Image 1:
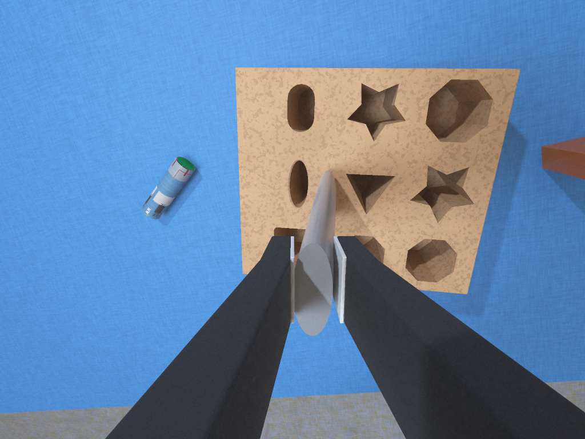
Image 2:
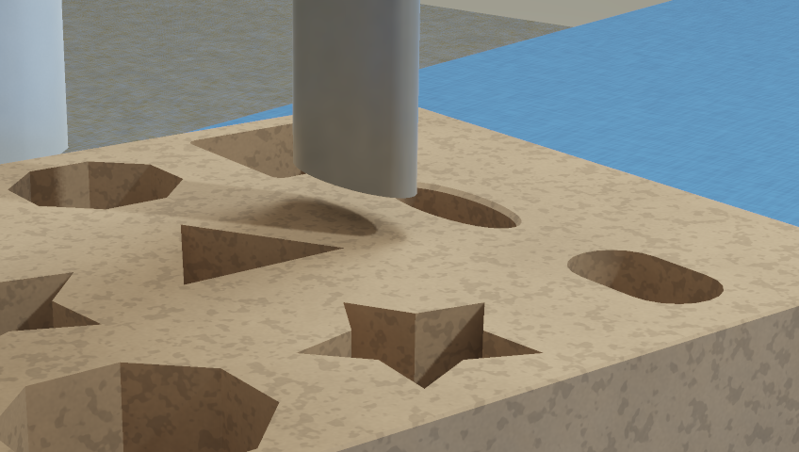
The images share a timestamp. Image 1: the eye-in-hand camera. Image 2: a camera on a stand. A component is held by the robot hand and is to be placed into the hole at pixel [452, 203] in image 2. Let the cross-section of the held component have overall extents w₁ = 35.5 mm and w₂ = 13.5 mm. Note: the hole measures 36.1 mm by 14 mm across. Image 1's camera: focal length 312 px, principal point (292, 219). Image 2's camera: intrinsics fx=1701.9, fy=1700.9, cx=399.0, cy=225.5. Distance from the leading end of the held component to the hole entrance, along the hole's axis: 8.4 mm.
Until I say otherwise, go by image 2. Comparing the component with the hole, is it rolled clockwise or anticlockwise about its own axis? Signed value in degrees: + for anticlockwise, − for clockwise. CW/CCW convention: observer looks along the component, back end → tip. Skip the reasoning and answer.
2
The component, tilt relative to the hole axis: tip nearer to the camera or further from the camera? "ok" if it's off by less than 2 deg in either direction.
ok
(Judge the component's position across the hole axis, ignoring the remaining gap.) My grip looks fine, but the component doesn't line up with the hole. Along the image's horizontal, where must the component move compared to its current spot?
To the right of it.
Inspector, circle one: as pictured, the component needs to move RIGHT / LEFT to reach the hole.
Right
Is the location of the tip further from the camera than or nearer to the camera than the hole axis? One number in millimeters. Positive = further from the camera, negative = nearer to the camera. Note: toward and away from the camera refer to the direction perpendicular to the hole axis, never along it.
-10
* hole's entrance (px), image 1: (298, 184)
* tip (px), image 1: (326, 195)
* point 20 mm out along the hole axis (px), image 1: (295, 191)
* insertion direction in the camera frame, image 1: [0.14, -0.32, 0.94]
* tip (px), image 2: (353, 176)
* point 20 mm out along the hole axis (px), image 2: (454, 108)
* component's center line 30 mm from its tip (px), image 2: (353, 25)
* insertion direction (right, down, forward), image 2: [-0.01, 0.95, 0.31]
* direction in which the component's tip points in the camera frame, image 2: [-0.01, 0.95, 0.31]
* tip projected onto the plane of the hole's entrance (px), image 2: (352, 216)
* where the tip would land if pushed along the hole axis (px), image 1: (327, 192)
